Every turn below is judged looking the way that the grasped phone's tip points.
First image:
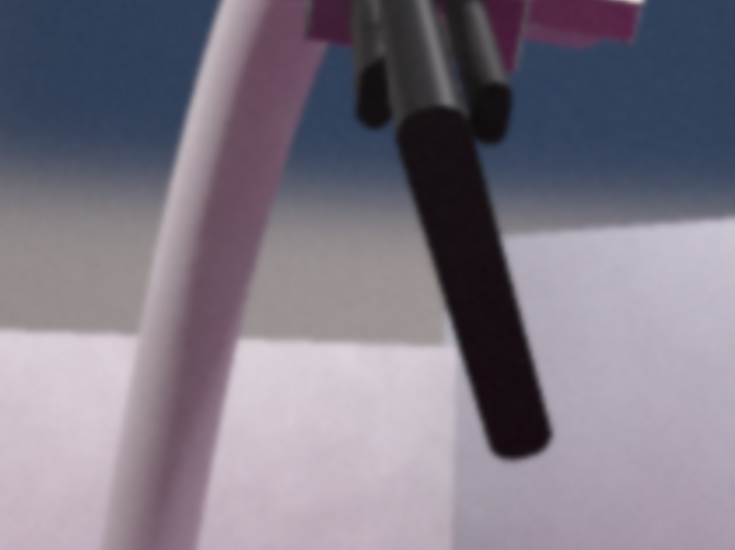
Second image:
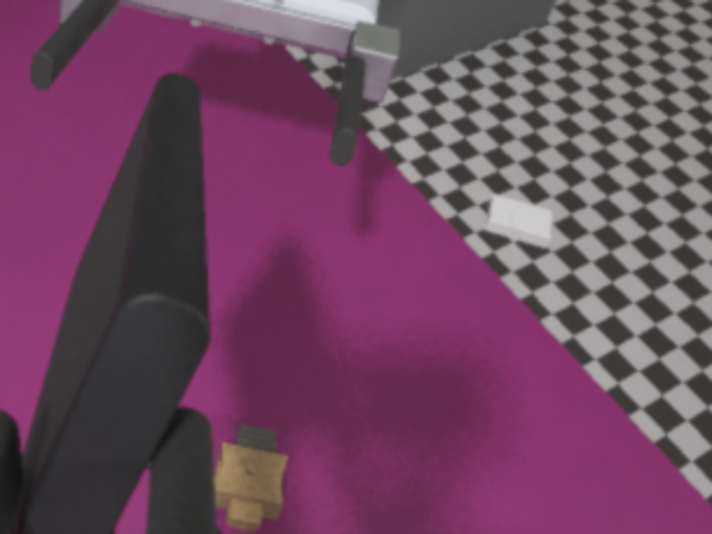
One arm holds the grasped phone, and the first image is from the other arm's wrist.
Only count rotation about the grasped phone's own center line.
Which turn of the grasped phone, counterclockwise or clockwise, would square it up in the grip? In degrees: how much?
24° counterclockwise
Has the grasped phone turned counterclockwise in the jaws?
No
